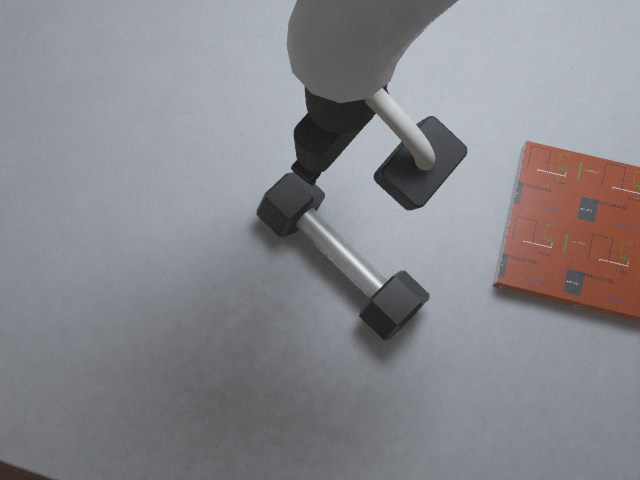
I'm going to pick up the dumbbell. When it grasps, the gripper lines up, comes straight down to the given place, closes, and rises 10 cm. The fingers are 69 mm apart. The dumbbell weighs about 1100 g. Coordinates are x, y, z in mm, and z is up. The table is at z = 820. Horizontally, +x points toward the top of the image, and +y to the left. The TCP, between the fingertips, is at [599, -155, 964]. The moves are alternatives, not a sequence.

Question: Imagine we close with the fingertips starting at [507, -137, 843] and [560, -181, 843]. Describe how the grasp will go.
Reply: It's held firmly, and lifts cleanly.

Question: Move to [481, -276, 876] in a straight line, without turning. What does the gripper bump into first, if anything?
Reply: Nothing

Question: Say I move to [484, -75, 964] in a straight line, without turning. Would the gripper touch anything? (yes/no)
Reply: no

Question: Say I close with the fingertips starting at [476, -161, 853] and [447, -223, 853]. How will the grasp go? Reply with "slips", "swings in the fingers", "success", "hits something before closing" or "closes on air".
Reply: slips

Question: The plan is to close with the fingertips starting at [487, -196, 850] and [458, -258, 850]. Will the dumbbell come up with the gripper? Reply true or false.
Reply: false

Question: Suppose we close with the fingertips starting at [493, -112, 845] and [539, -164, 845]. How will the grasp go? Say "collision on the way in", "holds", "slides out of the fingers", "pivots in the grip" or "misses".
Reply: collision on the way in

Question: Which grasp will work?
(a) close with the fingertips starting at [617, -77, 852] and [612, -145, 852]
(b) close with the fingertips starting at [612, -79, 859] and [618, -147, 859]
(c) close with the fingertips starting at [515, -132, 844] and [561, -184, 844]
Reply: (c)
